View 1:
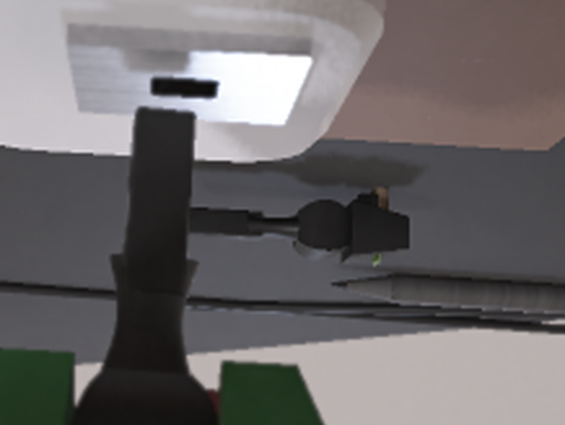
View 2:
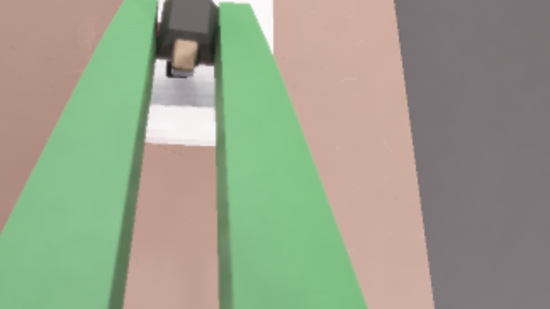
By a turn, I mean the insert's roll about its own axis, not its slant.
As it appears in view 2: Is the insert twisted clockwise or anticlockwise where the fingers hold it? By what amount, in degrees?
Clockwise, 4 deg
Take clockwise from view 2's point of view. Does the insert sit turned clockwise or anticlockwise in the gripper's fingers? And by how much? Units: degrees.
Clockwise, 4 deg
